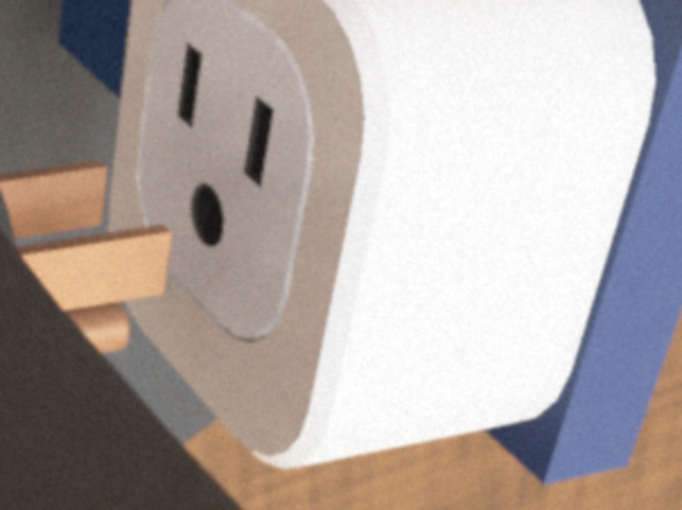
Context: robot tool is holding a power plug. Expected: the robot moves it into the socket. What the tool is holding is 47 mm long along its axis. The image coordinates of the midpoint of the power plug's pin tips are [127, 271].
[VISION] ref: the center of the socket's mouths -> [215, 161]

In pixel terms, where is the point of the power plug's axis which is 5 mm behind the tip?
[78, 279]

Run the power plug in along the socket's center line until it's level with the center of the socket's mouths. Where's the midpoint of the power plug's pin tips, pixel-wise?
[229, 255]

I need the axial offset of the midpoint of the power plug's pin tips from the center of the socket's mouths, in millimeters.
10.6

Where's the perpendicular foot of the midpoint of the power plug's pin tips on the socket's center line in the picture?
[113, 176]

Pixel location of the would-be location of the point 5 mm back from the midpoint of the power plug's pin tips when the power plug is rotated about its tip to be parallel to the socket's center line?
[78, 279]

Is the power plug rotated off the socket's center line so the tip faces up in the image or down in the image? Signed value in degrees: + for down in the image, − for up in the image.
0.0

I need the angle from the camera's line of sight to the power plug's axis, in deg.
64.4

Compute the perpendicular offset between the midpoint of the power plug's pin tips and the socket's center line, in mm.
9.0
